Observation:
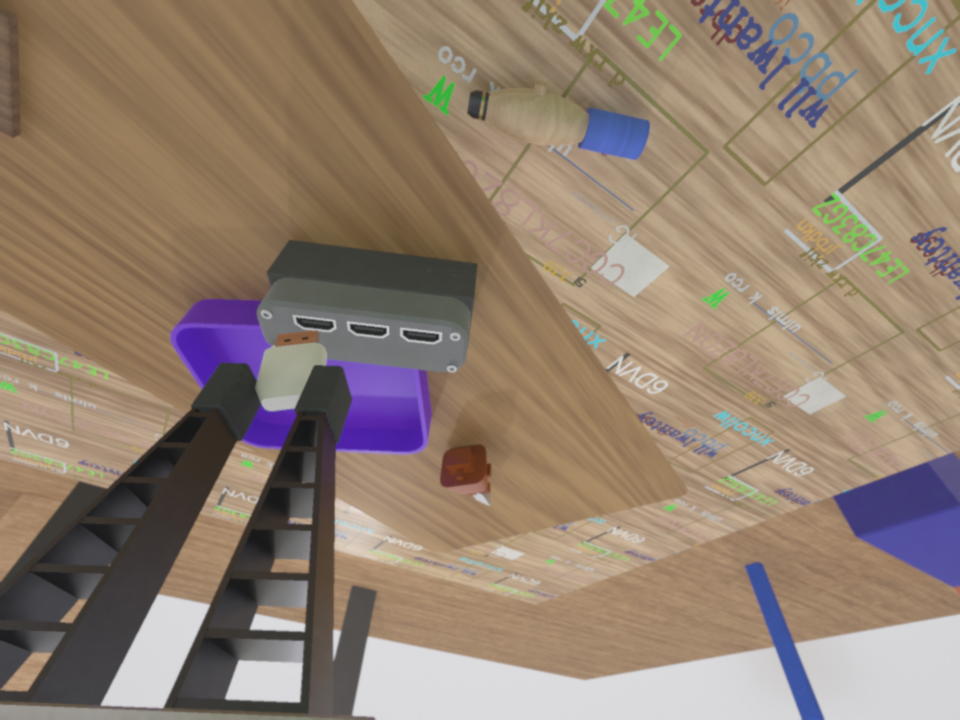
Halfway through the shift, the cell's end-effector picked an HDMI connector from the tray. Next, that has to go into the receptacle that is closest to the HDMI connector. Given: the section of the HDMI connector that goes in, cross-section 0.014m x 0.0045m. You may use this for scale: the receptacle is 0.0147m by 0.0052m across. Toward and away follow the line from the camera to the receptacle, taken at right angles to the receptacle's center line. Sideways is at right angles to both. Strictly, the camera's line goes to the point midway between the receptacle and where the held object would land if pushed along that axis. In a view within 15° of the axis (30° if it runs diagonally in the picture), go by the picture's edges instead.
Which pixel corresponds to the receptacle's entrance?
(315, 324)
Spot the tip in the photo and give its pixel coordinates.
(299, 336)
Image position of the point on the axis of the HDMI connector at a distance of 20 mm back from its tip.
(292, 375)
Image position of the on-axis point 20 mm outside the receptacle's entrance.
(297, 359)
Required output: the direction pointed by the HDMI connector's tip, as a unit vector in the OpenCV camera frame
[-0.16, -0.70, 0.69]
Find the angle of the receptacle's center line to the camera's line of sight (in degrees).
46
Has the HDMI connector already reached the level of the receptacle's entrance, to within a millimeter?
No
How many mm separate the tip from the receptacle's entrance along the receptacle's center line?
11.8 mm
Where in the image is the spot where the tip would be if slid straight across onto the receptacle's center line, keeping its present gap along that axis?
(305, 344)
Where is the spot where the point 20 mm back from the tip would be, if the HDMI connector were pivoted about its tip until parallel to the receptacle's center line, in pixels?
(279, 375)
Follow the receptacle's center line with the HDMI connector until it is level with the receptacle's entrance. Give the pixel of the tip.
(310, 315)
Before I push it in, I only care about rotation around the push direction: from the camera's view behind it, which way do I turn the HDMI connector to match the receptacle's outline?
Clockwise
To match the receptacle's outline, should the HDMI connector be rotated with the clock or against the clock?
with
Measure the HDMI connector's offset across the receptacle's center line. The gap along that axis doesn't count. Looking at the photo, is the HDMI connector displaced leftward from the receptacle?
Yes
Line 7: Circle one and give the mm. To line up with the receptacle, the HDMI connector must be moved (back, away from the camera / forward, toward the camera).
Back, away from the camera, 2.9 mm
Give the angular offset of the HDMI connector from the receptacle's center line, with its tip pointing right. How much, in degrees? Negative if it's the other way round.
-10
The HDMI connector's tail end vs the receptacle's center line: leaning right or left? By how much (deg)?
10 degrees right
